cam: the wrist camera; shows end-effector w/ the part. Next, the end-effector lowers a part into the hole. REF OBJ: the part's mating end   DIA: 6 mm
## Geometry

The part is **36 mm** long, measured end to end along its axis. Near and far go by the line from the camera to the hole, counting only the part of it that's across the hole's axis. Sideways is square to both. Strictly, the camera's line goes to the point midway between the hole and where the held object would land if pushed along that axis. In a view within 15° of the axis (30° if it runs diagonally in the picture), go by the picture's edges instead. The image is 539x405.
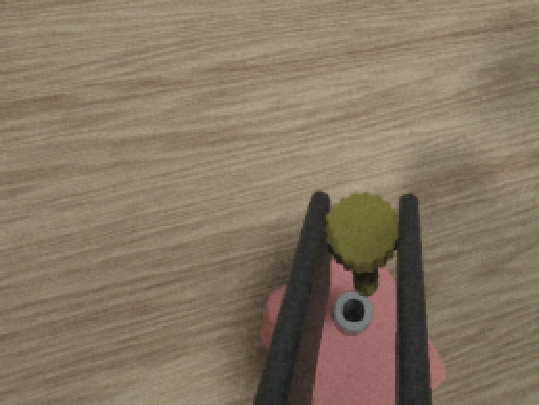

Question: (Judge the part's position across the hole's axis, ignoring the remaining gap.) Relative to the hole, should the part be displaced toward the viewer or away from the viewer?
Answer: Away from the viewer
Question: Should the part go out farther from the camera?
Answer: Yes
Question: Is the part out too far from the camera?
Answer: No
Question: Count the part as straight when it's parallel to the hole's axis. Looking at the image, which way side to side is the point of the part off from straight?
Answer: Right
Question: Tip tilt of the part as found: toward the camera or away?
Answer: As found, the tip is tilted 6° away from the camera.
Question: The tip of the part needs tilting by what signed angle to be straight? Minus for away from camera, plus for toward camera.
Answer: +6°
